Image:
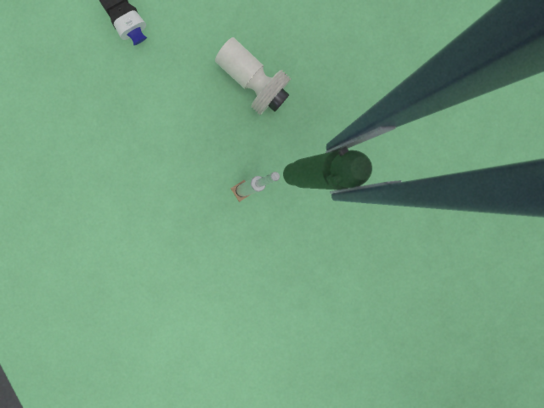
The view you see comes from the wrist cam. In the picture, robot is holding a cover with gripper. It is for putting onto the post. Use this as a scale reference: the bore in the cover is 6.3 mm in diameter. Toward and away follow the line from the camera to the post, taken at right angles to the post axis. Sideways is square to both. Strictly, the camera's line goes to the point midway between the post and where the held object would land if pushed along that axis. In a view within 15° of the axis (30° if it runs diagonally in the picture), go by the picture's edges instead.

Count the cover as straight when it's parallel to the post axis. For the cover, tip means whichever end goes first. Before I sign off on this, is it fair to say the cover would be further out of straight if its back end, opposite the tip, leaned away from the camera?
No
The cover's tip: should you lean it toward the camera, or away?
toward
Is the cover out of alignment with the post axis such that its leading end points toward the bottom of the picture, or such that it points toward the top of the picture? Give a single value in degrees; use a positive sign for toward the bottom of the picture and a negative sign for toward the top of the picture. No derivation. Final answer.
-5
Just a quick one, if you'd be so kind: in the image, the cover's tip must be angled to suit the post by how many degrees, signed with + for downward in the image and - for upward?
+5°
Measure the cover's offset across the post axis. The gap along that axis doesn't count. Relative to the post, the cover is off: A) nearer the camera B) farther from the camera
B
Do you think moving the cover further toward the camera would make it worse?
No
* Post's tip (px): (275, 176)
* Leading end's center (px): (293, 174)
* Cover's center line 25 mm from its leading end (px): (311, 172)
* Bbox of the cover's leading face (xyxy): [283, 162, 304, 185]
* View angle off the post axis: 18°
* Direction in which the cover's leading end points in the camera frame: [-0.24, -0.07, 0.97]
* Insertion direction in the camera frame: [-0.24, 0.03, 0.97]
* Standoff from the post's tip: 23.4 mm
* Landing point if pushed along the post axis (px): (281, 179)
